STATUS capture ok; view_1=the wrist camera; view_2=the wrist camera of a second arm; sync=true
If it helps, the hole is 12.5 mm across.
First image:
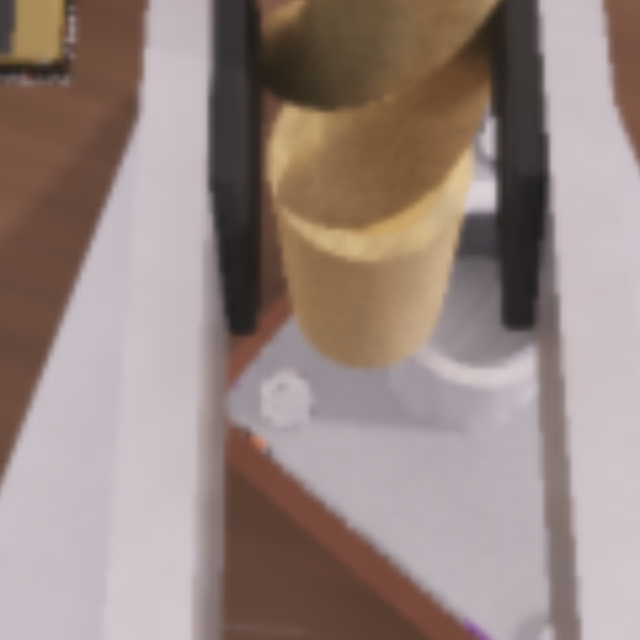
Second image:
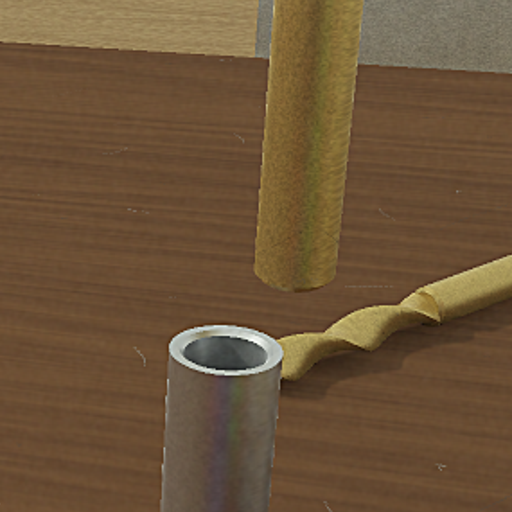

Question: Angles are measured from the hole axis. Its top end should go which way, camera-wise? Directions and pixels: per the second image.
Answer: Away from the camera.
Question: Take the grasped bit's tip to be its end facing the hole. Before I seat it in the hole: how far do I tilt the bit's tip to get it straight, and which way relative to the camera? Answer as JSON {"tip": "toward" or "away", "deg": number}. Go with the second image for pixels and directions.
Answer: {"tip": "toward", "deg": 2}
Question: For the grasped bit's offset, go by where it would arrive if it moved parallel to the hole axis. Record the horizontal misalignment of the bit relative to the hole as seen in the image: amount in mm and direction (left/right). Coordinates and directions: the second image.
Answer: 9.1 mm right
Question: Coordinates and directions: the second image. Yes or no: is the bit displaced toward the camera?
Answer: No
